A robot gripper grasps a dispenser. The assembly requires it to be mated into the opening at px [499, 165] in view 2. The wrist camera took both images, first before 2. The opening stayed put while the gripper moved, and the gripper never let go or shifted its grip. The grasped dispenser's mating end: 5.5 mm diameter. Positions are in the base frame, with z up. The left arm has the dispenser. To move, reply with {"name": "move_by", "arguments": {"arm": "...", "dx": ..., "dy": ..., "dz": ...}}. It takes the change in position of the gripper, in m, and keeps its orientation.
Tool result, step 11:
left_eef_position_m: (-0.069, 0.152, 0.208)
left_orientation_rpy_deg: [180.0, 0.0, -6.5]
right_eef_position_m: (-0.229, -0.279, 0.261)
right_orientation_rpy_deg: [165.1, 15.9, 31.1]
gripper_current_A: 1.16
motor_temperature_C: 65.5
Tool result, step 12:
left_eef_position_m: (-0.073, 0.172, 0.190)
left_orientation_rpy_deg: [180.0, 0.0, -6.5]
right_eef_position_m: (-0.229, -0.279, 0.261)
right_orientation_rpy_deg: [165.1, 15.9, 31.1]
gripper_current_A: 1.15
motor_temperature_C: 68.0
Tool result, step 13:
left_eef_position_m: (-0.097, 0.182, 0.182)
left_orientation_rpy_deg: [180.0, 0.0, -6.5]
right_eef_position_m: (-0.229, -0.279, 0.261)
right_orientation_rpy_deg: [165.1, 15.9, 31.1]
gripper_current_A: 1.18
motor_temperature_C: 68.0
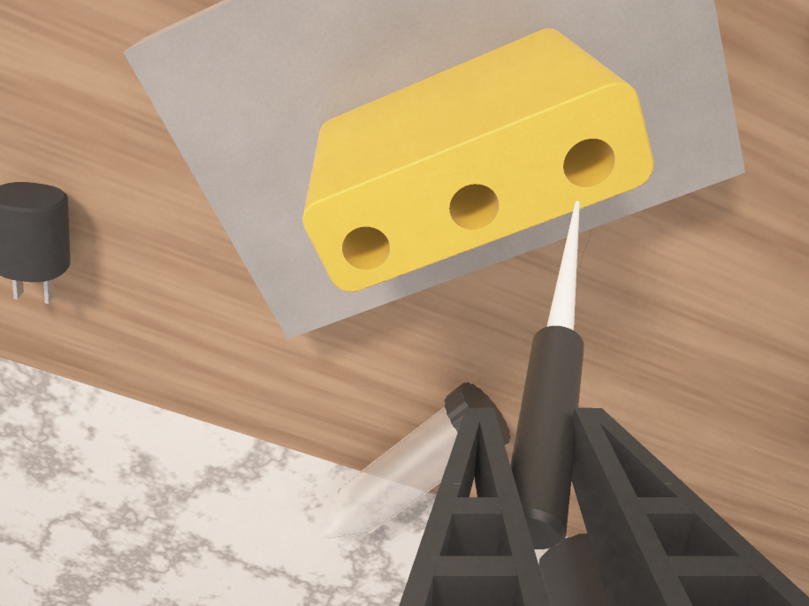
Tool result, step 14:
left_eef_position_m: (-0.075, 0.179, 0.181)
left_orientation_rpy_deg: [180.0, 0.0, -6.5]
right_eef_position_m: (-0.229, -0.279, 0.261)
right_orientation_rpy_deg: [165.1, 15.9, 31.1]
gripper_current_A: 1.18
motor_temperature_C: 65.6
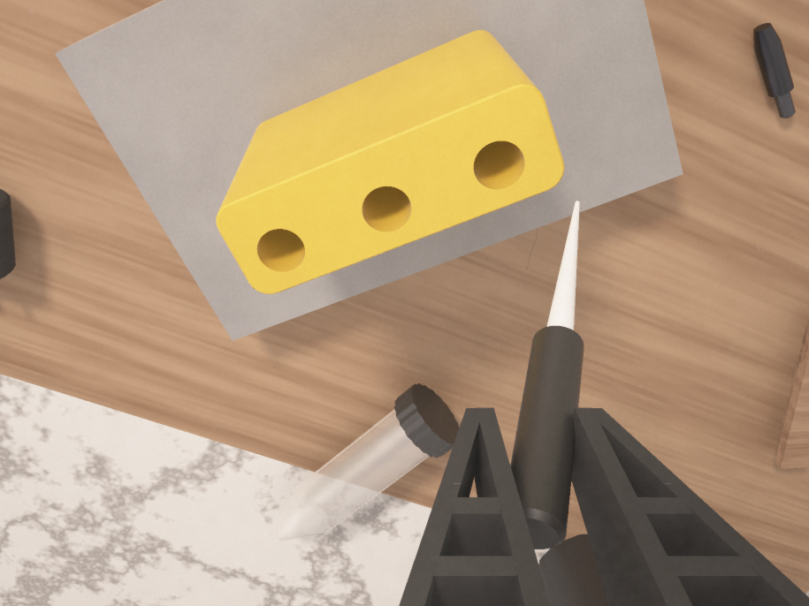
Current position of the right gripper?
(-0.229, -0.279, 0.261)
